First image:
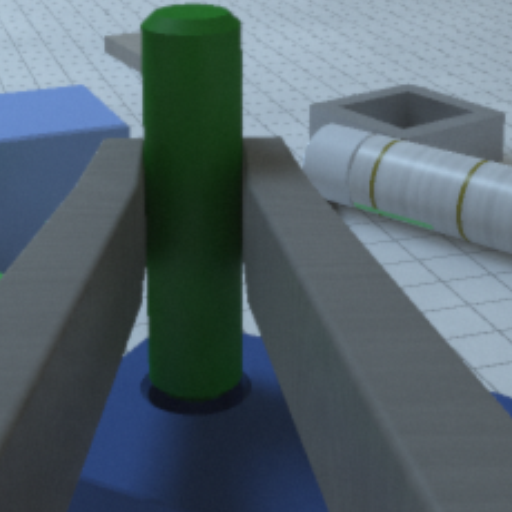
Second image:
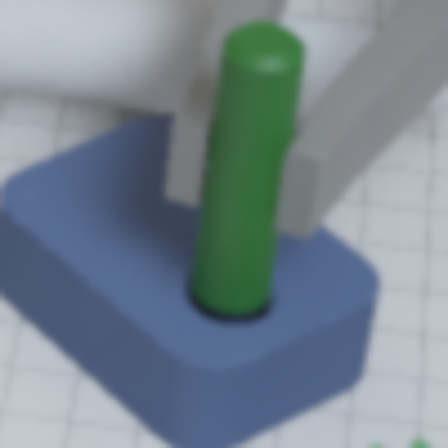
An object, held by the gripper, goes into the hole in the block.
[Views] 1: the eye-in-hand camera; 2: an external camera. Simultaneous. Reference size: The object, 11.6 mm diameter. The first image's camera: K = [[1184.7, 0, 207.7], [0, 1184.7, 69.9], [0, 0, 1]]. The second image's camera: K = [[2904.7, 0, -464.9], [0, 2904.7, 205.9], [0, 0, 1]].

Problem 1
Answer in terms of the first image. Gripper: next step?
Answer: It's lined up and straight, so slide it straight in.
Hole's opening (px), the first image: [195, 385]
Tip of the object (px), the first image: [195, 383]
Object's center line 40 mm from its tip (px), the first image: [192, 72]
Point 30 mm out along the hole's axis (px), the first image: [192, 155]
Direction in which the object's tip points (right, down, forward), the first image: [0.01, 0.97, 0.26]
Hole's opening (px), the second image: [230, 294]
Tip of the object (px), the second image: [230, 294]
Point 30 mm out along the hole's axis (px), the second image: [252, 137]
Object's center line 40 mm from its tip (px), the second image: [260, 80]
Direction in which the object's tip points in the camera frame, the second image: [0.05, 0.77, 0.63]
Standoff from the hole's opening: 0 mm
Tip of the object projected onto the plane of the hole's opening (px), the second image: [230, 295]
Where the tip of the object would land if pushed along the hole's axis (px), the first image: [195, 384]
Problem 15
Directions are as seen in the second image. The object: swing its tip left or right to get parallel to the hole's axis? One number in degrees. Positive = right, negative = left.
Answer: -0.2
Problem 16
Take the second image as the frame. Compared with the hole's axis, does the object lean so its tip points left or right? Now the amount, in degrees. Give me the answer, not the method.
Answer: Right, 0.2°
